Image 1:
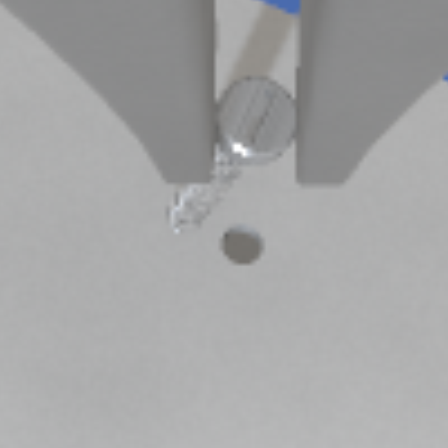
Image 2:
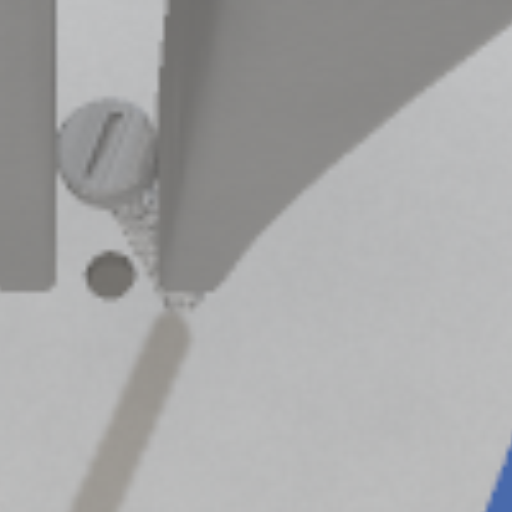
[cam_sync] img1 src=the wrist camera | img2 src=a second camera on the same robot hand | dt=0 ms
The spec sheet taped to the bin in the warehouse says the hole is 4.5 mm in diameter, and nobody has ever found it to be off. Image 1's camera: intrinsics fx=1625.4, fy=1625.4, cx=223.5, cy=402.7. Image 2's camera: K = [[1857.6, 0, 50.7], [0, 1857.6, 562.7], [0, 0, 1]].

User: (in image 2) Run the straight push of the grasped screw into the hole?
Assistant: Not yet. Tilt the grasped screw's upper end 9° right, pivoting on its tip. Shift the grasped screw 6.3 mm left and 3.0 mm to the far side. Then slide it straight in.
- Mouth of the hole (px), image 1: (242, 244)
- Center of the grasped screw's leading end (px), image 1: (183, 215)
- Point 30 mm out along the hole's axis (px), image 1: (267, 154)
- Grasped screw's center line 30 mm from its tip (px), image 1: (251, 125)
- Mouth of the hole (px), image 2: (110, 275)
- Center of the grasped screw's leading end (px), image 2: (183, 293)
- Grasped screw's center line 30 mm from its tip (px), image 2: (111, 159)
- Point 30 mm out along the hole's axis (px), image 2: (91, 140)
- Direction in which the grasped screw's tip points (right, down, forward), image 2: [0.24, 0.19, 0.95]
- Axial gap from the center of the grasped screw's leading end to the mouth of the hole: 1.8 mm
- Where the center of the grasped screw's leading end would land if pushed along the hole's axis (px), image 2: (183, 300)
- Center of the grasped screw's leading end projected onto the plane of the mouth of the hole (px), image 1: (182, 220)

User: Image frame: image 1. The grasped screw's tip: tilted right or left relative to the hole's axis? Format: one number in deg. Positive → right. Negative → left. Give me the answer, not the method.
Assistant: -10

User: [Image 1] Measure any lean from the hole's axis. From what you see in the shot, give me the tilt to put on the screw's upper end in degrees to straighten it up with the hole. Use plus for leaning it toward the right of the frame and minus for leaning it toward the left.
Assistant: -10°

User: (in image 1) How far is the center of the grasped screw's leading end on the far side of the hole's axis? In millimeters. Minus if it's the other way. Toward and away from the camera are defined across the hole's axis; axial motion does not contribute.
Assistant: +1.3
